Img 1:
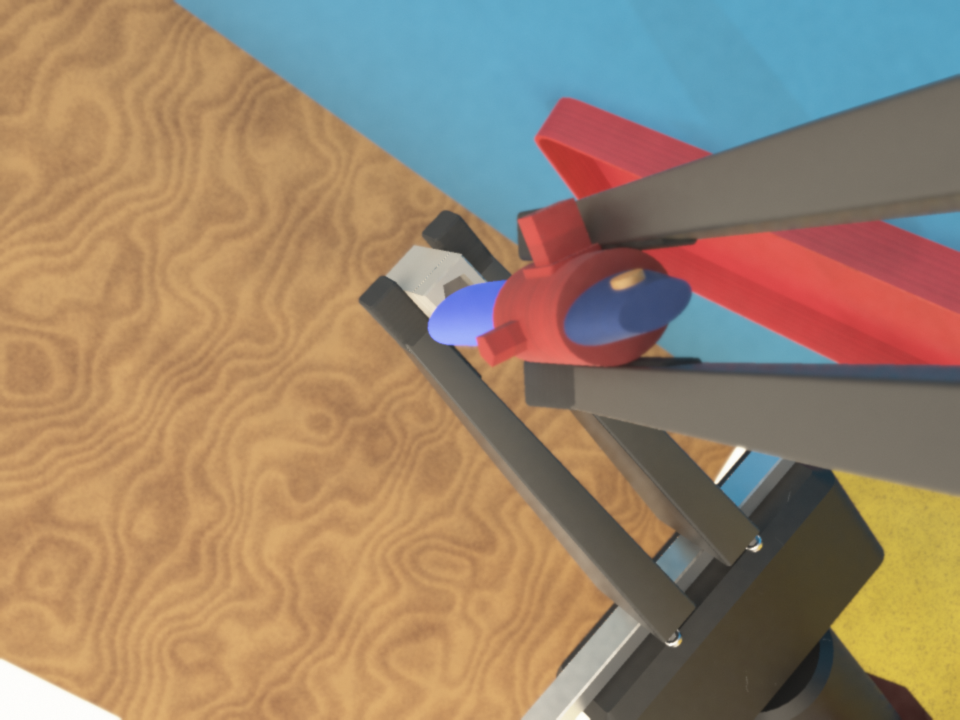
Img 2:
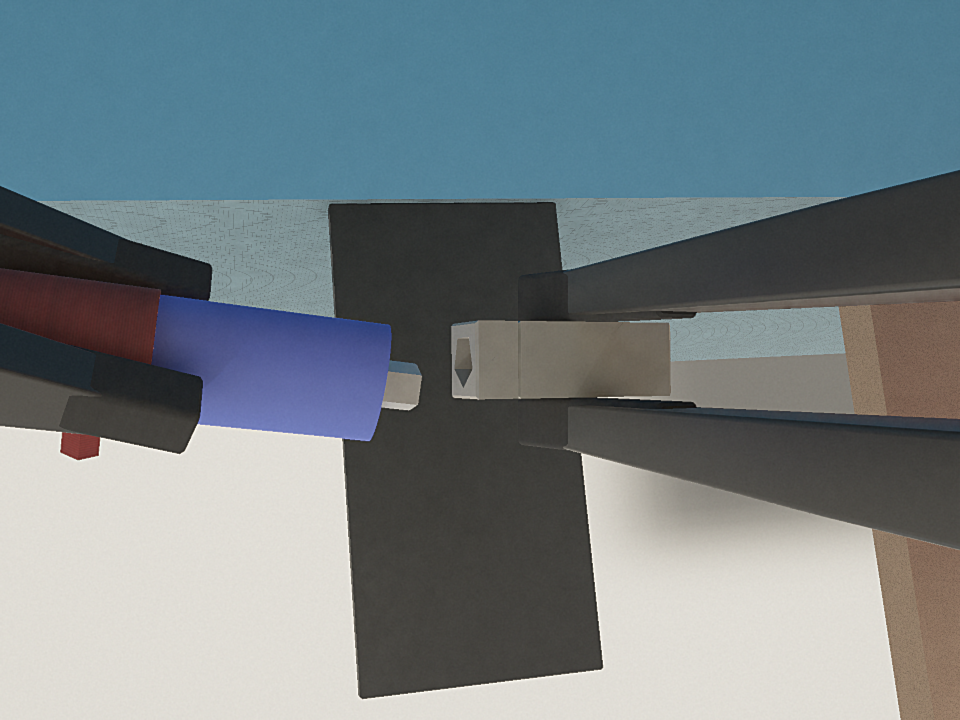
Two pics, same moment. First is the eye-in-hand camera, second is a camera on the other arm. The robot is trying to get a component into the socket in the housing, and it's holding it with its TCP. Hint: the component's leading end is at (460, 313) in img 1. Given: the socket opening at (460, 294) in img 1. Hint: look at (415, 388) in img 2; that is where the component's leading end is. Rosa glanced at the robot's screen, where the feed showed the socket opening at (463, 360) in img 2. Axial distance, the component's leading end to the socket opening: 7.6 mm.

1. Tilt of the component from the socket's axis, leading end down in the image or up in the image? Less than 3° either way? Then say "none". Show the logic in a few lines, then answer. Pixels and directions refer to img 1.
Leading end at (460, 313)
50 mm back along its center line: (585, 308)
If it were straight, that would be at (573, 353)
The difference has a component of 47.1 px up in the image
At about 6.84 px/mm, that's 47.1 / 6.84 = 6.9 mm
Its back end leans asin(6.9 / 50) = 8° that way, so its leading end points down in the image
Answer: Down
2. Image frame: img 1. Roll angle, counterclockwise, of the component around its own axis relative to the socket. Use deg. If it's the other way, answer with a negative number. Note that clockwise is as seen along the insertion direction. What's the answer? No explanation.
-24
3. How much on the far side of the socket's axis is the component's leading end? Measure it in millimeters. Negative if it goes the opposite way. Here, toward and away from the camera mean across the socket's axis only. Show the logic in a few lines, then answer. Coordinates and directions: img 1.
Img 1: leading end at (460, 313), socket at (460, 294)
Img 2: leading end at (415, 388), socket at (463, 360)
Let g be the gap along the axis, d the offset away from img 1's camera, and s the offset downward in img 1
s ≈ 3.7 mm
In img 1 it looks 0.9 mm out along the axis: 0.35 g + 0.94 d - 0.02 s = 0.9
In img 2 it looks 7.0 mm out along the axis: 0.94 g - 0.31 d - 0.15 s = 7.0
Solving: g = 7.5 mm, d = -1.7 mm
Answer: -1.7
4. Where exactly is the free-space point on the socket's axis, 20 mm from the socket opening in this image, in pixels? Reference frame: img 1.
(497, 305)
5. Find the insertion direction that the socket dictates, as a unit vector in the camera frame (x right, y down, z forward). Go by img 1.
[-0.35, -0.16, 0.92]
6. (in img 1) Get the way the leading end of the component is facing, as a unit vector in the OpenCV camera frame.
[-0.39, -0.03, 0.92]
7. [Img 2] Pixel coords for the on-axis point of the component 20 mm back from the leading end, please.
(279, 372)
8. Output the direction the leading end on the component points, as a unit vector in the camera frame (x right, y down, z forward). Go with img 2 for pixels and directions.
[0.95, 0.12, 0.30]
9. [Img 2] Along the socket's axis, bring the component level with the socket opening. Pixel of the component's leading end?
(463, 387)
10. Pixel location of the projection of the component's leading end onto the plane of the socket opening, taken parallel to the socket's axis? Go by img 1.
(447, 309)
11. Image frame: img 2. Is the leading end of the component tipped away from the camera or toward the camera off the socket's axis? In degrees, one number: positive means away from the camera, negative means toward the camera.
-4
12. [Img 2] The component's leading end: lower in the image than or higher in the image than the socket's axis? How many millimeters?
Lower, 4.1 mm
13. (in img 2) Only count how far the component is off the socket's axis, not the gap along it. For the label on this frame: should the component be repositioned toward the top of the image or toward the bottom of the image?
Top
